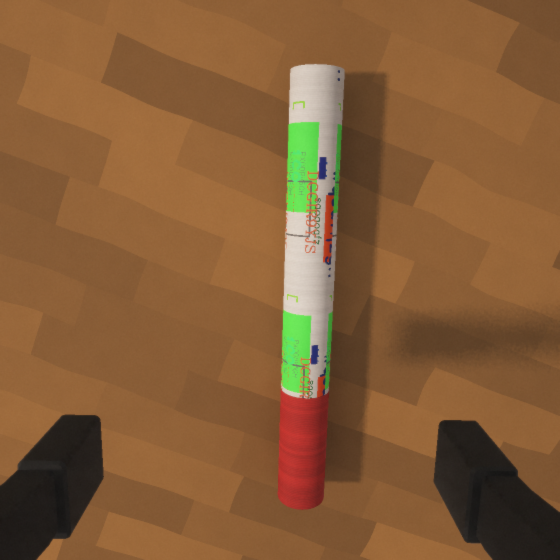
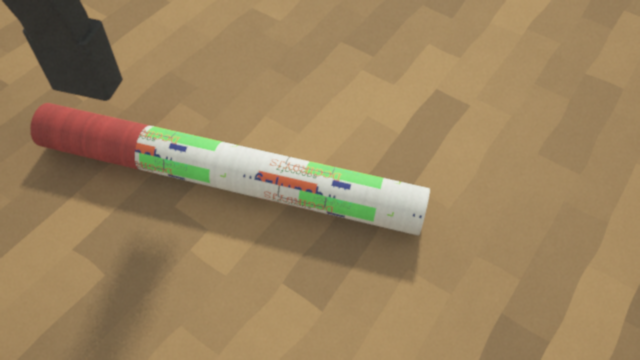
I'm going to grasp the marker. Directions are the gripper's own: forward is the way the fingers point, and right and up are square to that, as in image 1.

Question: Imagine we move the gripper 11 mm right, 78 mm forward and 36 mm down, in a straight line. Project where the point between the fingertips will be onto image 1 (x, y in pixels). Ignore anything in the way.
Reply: (298, 425)

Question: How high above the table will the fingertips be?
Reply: -9 mm

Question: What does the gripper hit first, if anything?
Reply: The table
